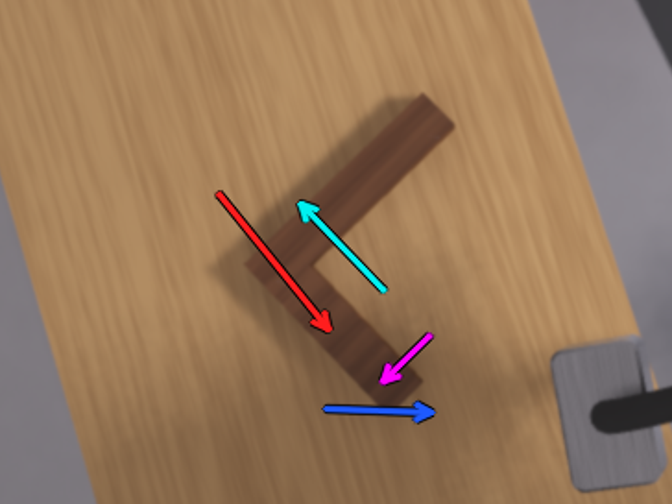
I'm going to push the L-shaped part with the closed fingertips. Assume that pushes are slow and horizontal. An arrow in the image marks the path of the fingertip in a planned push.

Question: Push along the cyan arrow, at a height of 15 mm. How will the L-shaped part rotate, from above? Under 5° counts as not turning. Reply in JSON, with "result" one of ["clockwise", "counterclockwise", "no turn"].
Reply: {"result": "no turn"}
